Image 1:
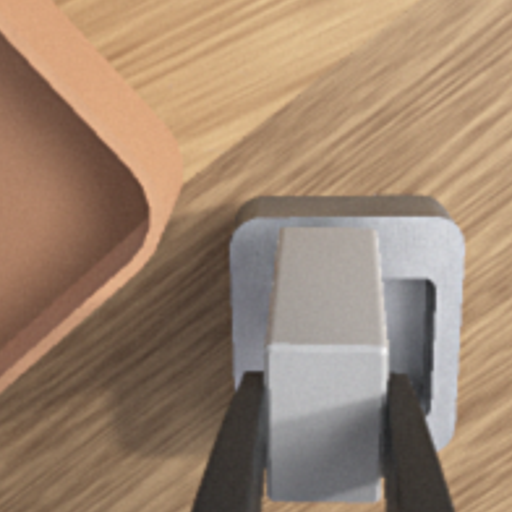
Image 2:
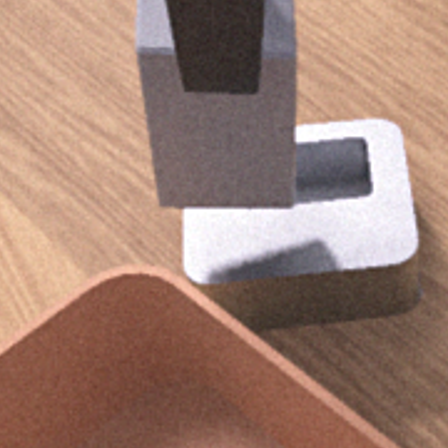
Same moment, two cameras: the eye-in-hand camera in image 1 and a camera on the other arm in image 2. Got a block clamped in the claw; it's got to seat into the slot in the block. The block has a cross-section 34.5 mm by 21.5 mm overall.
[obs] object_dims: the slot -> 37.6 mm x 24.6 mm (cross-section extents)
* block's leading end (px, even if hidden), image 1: (327, 296)
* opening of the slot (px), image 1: (384, 351)
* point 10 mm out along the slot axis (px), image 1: (388, 366)
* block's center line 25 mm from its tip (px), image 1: (326, 352)
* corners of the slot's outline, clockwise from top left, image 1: (335, 279), (437, 278), (430, 419), (334, 420)
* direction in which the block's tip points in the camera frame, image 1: [-0.01, -0.52, 0.86]
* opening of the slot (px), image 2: (305, 172)
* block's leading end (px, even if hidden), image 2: (227, 179)
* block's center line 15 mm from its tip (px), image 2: (224, 139)
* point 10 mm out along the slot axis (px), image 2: (300, 146)
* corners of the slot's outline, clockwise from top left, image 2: (237, 148), (366, 135), (374, 196), (239, 210)
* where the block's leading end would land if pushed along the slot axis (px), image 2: (238, 218)
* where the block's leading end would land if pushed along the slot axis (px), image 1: (324, 277)
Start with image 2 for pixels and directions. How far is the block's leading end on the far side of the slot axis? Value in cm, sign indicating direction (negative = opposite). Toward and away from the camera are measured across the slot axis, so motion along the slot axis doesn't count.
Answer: -1.24
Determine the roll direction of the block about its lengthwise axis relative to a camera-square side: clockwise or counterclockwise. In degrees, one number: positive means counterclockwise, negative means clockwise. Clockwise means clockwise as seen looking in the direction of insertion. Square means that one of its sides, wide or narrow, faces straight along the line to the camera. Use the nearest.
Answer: -2
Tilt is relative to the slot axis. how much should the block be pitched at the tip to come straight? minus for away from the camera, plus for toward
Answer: +4°
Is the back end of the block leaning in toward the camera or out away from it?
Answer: toward
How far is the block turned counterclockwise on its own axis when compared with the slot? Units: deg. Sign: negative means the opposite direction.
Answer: -1
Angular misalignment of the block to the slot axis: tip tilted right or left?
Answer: left
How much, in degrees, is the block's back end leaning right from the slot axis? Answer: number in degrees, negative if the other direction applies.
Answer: 8
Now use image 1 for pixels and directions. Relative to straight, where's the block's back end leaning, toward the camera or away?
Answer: It's leaning away from the camera.
